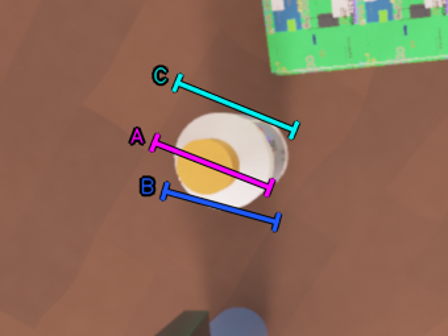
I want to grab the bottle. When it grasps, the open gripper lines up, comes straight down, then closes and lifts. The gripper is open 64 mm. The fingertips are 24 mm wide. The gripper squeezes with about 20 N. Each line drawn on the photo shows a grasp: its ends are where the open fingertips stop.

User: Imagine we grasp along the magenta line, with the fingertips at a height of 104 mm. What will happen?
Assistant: It's held firmly, and lifts cleanly.
